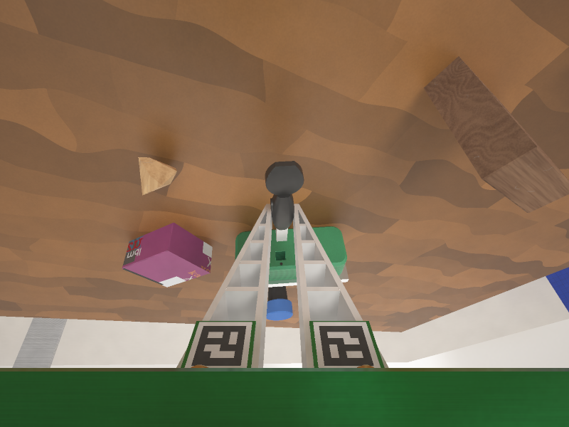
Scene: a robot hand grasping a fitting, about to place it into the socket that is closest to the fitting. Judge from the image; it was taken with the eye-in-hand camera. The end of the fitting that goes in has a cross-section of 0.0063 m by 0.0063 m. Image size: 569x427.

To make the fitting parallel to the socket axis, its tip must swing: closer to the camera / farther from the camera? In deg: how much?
Closer, 5°
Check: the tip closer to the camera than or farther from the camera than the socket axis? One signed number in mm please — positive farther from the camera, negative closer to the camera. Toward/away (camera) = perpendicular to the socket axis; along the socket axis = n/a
-1.5
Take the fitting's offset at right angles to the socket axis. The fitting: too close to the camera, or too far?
Too close
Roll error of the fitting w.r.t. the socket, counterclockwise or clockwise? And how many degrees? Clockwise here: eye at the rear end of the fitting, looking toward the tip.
Unclear from this view: somewhere between 7° clockwise and 23° counterclockwise. I'd look again from closer, or from another side.
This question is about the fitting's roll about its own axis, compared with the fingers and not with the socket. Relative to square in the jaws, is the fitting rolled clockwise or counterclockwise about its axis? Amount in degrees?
Hard to tell from this view: probably between 18° clockwise and 12° counterclockwise. I'd look again from closer, or from another side.
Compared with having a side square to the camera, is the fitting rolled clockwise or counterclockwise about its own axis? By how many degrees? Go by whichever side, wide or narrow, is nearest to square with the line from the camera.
Unclear from this view: probably between 10° clockwise and 19° counterclockwise. I'd look again from closer, or from another side.
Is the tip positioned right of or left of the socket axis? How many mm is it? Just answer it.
Right, 0.5 mm
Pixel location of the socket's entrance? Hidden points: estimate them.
[280, 255]
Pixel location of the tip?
[281, 236]
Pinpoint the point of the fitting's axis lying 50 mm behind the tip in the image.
[283, 187]
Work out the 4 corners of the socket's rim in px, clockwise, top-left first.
[275, 251], [285, 251], [285, 259], [275, 260]
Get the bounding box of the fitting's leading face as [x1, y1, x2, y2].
[275, 231, 286, 241]
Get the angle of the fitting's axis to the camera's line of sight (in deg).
27°
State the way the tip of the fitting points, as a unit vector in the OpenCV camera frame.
[-0.03, 0.51, 0.86]
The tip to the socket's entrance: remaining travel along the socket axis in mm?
27.2 mm
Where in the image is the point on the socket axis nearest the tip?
[280, 234]
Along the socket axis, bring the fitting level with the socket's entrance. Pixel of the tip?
[281, 257]
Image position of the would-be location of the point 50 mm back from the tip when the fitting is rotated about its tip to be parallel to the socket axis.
[280, 181]
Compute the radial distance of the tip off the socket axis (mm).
1.6 mm
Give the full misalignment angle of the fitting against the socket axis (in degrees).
5°
